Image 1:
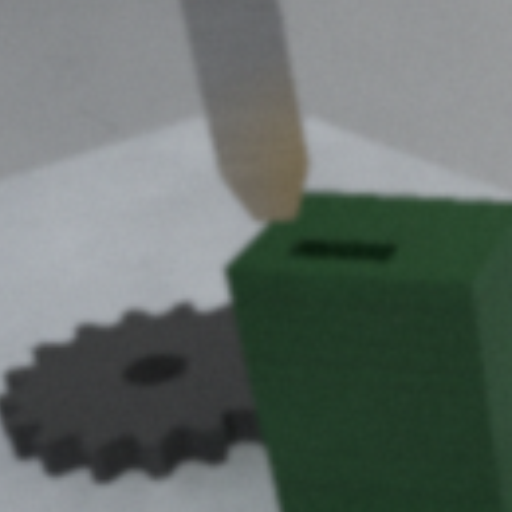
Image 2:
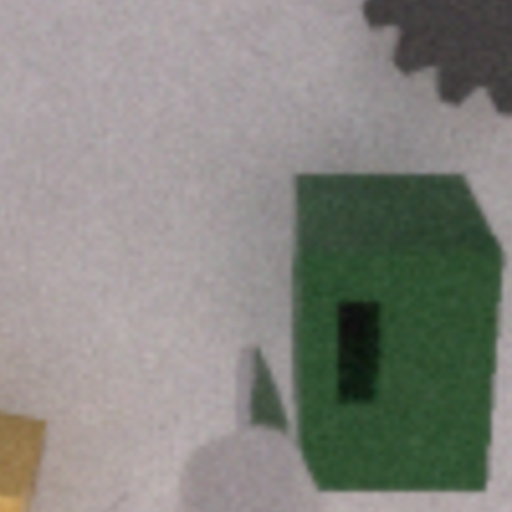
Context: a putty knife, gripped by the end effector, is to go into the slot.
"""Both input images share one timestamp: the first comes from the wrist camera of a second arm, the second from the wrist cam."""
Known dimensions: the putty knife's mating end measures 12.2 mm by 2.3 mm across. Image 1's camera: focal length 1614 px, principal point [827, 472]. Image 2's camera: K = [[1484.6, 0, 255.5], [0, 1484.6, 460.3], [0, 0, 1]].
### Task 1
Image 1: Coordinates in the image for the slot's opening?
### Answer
[343, 249]
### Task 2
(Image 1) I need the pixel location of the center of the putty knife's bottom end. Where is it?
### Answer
[275, 219]
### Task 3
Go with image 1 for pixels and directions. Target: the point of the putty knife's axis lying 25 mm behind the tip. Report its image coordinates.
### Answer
[240, 48]
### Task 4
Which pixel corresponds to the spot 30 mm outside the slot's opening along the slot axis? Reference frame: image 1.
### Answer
[308, 59]
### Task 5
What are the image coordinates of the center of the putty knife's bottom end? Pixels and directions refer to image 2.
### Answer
[262, 364]
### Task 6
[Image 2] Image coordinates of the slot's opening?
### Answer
[358, 352]
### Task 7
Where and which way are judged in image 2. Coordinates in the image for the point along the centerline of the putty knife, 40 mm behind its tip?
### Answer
[263, 485]
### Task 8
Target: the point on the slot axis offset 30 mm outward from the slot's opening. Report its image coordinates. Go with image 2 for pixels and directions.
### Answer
[372, 431]
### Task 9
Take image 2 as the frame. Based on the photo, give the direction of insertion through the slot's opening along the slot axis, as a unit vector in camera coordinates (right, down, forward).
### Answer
[0.00, -0.42, 0.91]
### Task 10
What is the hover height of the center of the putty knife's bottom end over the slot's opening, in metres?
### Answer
0.0113 m
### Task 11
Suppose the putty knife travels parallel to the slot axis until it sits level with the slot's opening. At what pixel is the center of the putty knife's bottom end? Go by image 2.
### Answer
[262, 337]
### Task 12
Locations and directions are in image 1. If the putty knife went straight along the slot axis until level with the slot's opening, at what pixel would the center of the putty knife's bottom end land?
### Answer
[290, 290]
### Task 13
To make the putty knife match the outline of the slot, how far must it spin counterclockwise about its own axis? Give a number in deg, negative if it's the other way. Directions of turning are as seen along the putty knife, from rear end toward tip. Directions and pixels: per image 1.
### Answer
-24
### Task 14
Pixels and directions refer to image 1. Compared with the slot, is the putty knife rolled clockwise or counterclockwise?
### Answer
Counterclockwise
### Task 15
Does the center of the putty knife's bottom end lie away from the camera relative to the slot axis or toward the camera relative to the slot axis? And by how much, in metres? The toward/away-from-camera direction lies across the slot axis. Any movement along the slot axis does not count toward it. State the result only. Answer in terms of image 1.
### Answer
Toward, 0.0118 m
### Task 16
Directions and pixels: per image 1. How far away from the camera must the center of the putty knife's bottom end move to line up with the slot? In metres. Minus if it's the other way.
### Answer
0.0118
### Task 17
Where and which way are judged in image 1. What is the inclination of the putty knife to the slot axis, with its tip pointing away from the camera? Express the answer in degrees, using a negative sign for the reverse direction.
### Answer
0
